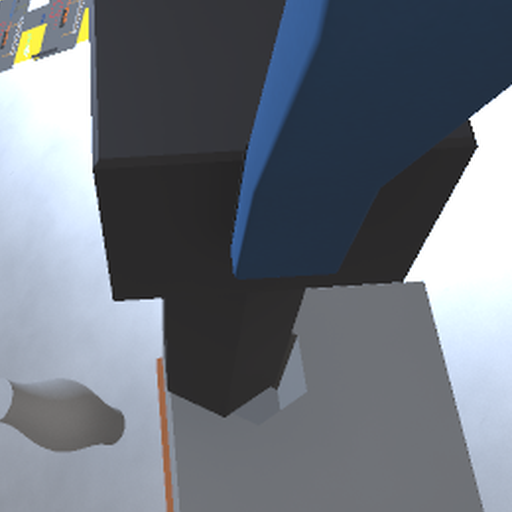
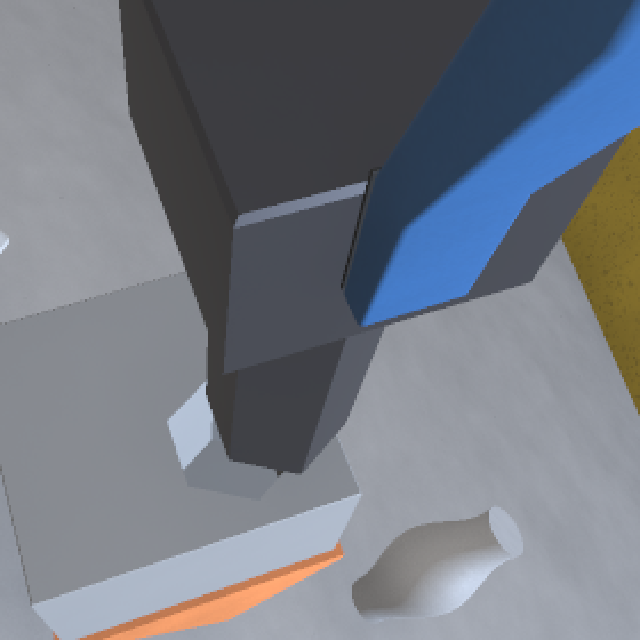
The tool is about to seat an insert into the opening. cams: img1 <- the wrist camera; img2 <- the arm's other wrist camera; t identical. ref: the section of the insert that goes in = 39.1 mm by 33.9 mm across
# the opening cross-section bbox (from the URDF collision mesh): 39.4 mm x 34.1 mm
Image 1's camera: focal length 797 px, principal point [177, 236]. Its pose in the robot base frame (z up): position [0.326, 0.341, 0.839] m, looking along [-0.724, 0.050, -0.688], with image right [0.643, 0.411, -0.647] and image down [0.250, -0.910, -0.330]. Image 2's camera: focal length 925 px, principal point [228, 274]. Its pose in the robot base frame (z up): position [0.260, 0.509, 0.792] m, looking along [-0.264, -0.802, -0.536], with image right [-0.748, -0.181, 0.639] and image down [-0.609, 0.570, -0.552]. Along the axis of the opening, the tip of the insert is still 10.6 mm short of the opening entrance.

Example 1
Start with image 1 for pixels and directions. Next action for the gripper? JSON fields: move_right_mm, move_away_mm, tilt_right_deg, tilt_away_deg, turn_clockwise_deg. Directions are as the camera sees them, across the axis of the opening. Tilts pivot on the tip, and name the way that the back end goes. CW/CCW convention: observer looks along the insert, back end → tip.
{"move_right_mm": 10.9, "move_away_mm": 3.5, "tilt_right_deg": 1, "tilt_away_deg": 0, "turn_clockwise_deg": 0}

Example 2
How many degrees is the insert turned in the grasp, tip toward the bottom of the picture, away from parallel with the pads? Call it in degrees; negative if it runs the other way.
0

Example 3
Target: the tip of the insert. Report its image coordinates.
[218, 357]

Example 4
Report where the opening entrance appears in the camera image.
[251, 366]

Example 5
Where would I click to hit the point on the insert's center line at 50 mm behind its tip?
[227, 288]

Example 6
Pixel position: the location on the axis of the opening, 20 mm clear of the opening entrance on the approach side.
[257, 344]

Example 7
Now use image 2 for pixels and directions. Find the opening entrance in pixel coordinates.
[235, 434]

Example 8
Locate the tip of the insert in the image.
[275, 408]

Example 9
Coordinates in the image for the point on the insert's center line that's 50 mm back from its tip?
[292, 328]

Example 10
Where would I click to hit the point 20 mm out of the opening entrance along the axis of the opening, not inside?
[237, 408]

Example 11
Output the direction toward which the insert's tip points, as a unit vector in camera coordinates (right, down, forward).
[-0.03, 0.49, 0.87]

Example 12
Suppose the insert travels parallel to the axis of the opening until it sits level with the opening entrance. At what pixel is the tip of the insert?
[273, 422]

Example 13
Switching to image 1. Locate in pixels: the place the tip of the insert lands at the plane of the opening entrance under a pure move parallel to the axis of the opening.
[216, 369]
